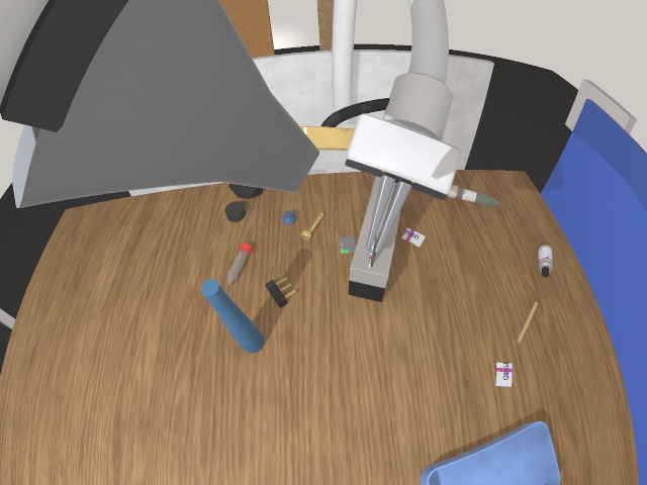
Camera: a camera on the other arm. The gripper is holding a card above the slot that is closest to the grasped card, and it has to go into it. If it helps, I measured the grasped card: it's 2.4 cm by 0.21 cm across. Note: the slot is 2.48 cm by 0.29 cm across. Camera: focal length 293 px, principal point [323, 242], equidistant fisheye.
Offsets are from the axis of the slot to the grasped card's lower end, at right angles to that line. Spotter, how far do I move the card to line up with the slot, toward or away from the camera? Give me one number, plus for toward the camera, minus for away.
-3.9 mm

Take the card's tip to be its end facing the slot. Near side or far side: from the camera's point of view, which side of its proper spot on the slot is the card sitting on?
Near side

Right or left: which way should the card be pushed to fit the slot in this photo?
It should be pushed to the right.

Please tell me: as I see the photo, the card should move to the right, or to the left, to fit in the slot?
To the right
